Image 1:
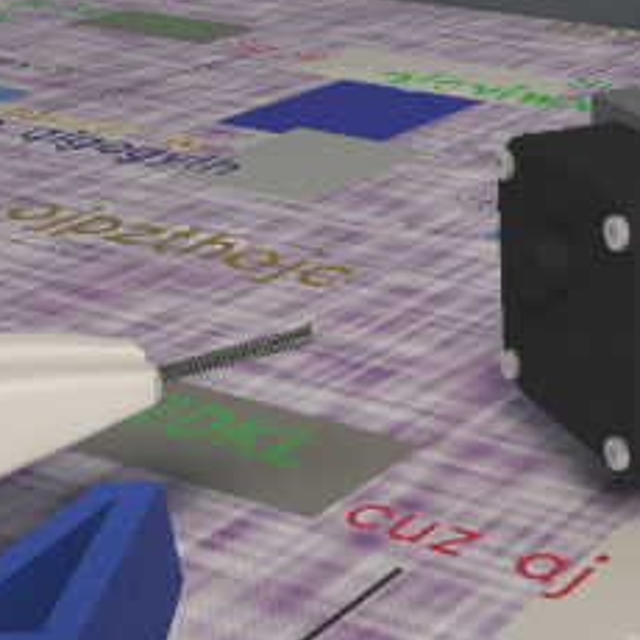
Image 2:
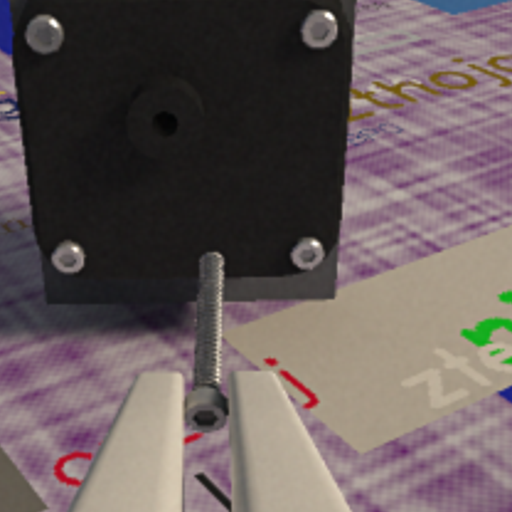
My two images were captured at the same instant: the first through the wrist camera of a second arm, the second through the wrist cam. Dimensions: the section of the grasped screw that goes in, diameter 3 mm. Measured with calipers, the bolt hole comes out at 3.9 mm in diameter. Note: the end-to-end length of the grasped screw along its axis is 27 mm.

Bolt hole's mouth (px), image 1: [529, 268]
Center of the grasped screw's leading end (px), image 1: [313, 333]
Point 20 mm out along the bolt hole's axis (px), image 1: [411, 289]
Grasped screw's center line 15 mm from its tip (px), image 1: [211, 361]
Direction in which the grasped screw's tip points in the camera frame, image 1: [0.88, -0.26, 0.40]
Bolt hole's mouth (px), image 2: [164, 124]
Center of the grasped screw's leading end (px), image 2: [212, 261]
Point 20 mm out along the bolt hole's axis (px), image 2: [161, 184]
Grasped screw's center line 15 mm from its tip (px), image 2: [208, 342]
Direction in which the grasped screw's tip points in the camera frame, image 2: [0.03, -0.69, 0.72]
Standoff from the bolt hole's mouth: 37.9 mm
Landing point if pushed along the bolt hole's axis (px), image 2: [208, 132]
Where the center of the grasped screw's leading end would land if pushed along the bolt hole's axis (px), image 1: [547, 289]
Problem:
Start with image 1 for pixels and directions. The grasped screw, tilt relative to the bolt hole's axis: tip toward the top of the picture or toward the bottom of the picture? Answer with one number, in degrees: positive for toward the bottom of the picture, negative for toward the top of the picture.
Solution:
-4.5
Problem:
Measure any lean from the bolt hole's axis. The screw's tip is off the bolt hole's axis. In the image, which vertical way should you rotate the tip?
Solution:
Down
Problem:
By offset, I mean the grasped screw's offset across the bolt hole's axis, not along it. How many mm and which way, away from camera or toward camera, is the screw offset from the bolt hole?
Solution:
5.3 mm toward the camera.
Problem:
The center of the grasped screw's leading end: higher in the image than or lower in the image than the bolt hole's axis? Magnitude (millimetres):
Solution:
3.8 mm lower
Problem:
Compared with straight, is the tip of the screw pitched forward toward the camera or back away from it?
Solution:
The tip is pitched forward toward the camera.
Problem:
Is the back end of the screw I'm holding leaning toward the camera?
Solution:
No.
